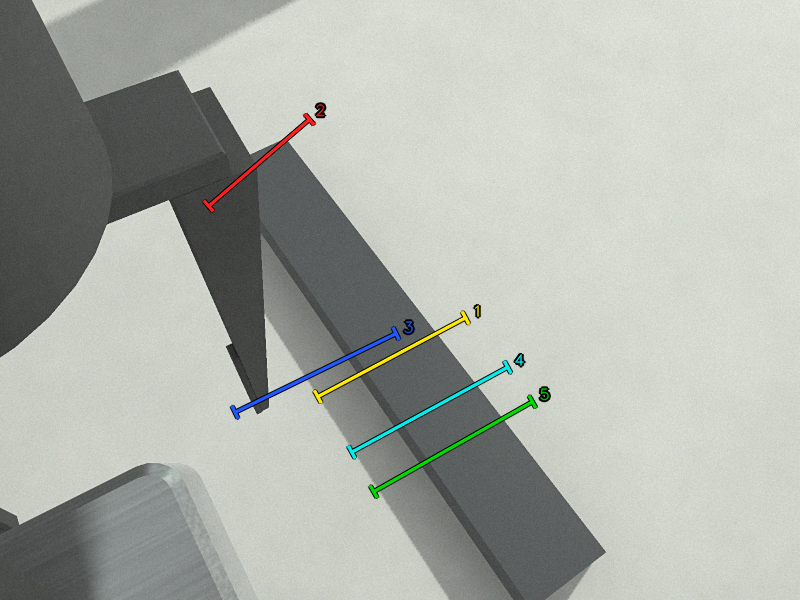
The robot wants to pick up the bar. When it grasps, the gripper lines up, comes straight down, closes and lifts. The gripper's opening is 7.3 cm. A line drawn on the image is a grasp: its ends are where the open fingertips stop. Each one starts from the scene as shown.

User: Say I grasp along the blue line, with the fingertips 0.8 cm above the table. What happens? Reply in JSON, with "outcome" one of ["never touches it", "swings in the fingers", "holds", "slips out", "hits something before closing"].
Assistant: {"outcome": "hits something before closing"}

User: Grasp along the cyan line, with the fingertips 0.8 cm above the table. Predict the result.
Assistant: It's held firmly, and lifts cleanly.

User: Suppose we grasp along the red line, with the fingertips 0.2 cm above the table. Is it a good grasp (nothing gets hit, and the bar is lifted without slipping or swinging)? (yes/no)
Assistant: no
